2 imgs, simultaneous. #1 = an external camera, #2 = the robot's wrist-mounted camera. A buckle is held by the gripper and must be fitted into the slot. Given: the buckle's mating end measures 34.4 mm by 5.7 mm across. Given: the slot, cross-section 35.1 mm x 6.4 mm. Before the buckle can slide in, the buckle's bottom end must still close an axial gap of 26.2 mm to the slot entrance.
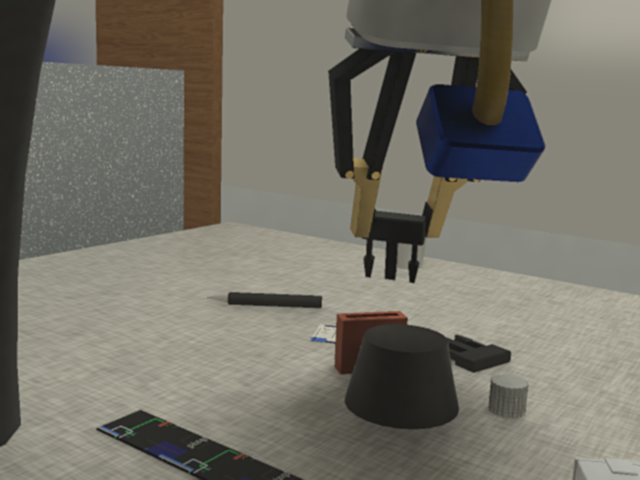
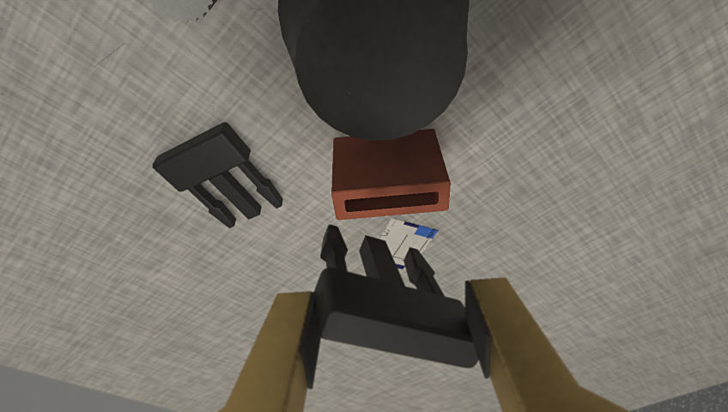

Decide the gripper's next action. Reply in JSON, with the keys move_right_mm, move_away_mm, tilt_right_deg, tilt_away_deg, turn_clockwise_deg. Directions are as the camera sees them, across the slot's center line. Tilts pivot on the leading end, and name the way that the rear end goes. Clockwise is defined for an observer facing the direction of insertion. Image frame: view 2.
{"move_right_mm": 8.1, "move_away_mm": 6.7, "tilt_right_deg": -9, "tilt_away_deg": 20, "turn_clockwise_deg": -28}
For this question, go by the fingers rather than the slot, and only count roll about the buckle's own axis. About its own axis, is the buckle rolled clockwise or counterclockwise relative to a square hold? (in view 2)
Clockwise
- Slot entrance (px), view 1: (372, 315)
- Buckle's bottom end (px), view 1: (390, 277)
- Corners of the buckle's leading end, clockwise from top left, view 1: (366, 272), (415, 278), (414, 283), (365, 277)
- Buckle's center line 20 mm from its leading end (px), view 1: (391, 251)
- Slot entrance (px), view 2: (391, 202)
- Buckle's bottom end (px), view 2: (372, 244)
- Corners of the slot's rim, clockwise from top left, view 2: (343, 199), (438, 191), (438, 204), (345, 212)
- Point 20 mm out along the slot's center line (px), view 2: (396, 241)
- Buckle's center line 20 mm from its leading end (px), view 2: (384, 278)
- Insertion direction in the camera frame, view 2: [-0.04, -0.68, 0.73]
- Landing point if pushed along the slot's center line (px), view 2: (368, 190)
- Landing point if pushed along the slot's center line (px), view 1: (387, 318)
